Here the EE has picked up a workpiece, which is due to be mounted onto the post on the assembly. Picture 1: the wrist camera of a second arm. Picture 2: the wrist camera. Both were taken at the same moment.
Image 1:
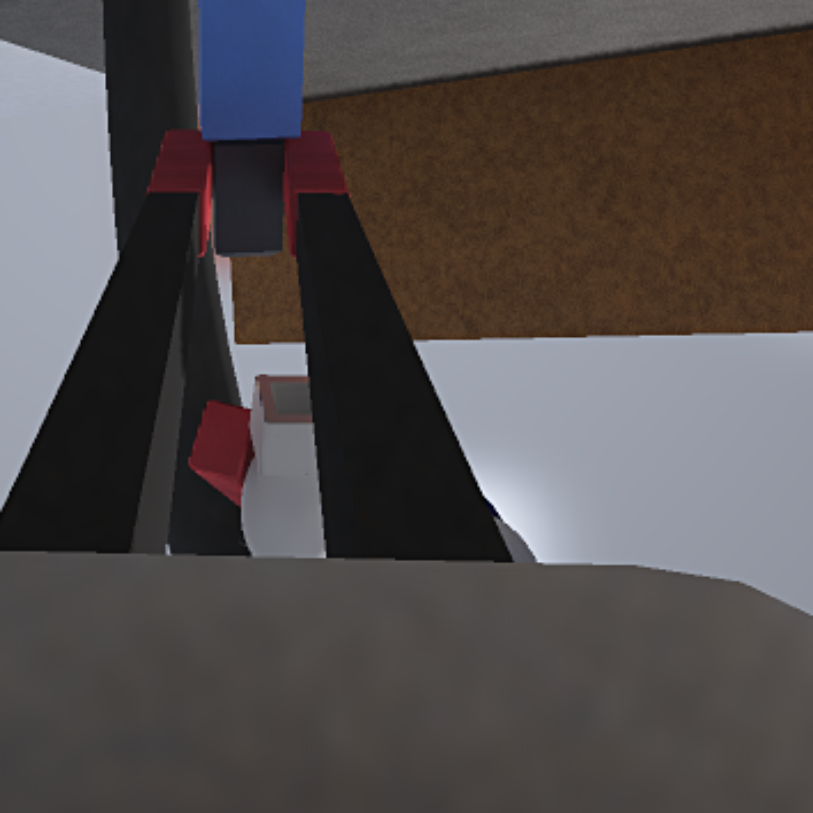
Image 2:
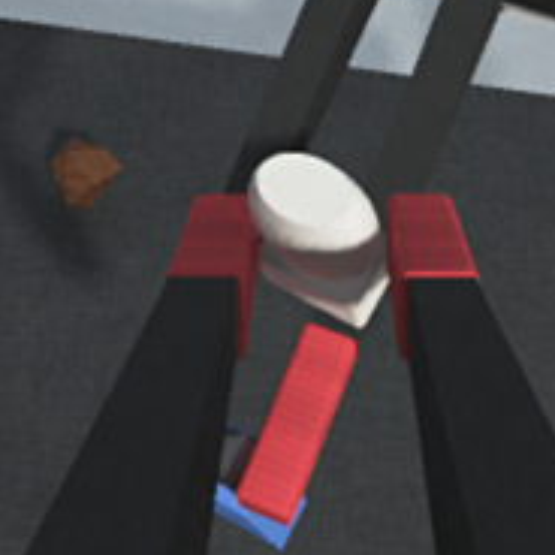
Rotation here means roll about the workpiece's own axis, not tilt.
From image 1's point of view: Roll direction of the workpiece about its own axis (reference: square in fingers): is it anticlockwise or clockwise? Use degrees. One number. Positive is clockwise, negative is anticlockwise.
-30
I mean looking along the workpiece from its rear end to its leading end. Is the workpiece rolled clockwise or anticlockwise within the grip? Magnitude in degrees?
Clockwise, 30°
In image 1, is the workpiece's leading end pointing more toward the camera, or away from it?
Toward
